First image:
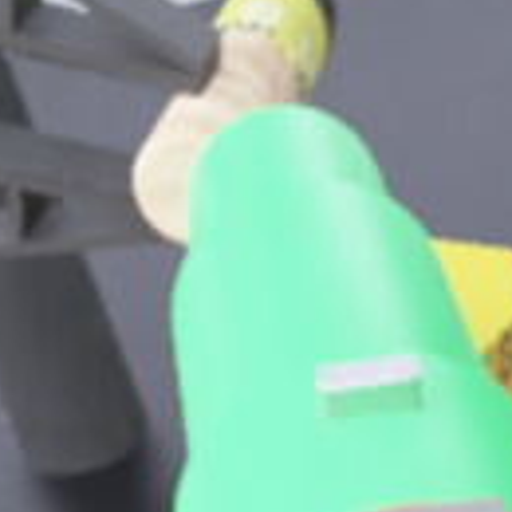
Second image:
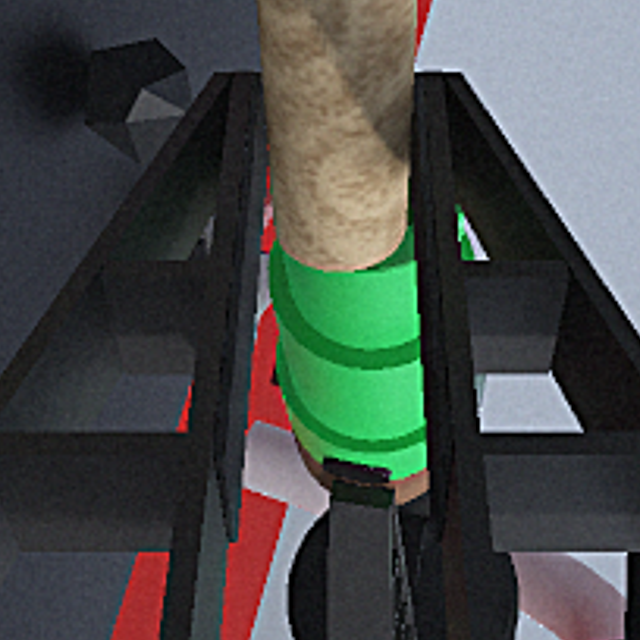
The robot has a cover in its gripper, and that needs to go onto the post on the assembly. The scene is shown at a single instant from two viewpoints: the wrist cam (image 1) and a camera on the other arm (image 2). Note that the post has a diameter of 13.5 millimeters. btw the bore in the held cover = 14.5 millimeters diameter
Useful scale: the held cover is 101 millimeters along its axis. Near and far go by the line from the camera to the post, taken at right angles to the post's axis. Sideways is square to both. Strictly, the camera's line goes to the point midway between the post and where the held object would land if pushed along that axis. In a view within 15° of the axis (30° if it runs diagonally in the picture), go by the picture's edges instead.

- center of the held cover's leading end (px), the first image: [285, 210]
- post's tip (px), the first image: [189, 194]
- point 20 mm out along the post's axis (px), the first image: [147, 272]
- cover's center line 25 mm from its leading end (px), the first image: [314, 320]
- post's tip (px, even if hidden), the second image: [340, 227]
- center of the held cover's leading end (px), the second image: [368, 180]
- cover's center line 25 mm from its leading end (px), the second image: [371, 269]
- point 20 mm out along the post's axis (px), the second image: [341, 345]
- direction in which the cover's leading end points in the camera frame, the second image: [-0.03, -0.47, -0.88]
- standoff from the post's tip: 5.2 mm
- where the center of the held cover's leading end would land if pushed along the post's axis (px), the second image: [369, 147]
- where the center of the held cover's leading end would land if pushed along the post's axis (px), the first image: [293, 191]
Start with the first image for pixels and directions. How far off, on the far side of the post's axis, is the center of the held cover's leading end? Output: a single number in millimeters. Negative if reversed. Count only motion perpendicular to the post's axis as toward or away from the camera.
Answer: -7.1
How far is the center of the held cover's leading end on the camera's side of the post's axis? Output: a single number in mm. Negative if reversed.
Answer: 7.1
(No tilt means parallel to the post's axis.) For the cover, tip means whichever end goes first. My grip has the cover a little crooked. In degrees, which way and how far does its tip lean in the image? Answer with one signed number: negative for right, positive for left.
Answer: 15°
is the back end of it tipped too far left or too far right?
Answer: right
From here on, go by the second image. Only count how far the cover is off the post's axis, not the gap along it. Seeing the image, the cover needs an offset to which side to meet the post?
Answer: The left
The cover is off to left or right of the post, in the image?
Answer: Right
